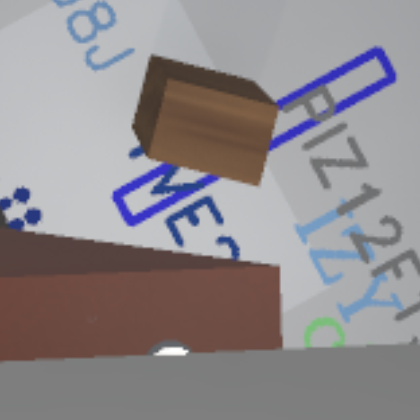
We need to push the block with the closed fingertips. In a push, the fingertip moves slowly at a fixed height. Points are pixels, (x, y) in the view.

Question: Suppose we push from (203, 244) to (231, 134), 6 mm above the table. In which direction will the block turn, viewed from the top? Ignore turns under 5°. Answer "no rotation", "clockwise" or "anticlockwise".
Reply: anticlockwise
